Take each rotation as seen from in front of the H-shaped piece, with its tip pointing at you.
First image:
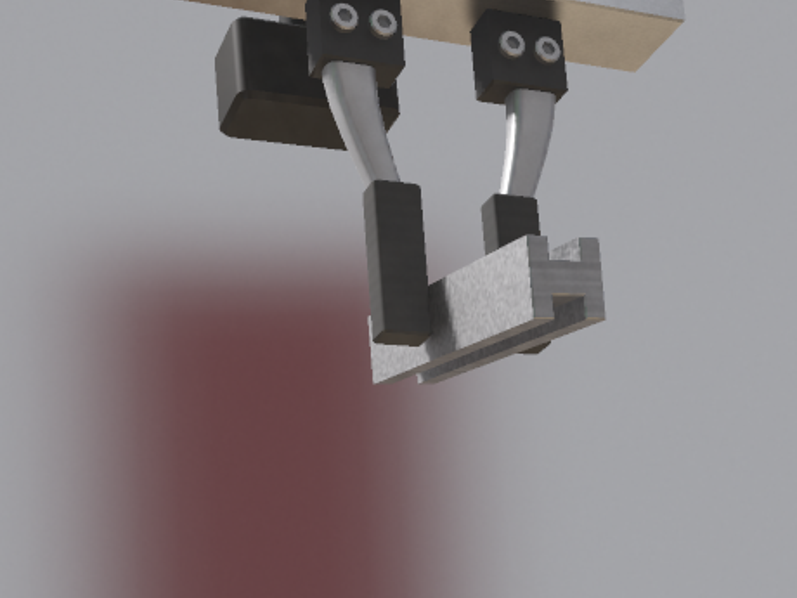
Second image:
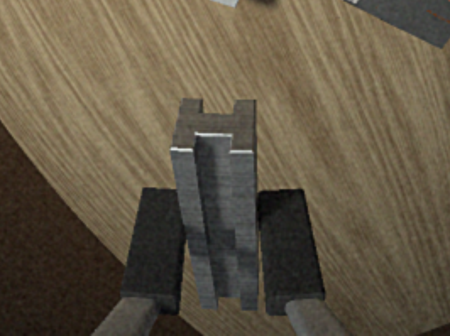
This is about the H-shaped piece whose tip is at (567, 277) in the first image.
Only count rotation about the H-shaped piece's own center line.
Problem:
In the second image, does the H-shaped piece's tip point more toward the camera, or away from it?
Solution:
away
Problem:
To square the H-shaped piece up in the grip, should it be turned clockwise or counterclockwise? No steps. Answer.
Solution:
clockwise
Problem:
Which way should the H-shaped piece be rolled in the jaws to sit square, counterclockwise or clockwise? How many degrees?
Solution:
clockwise, 4°
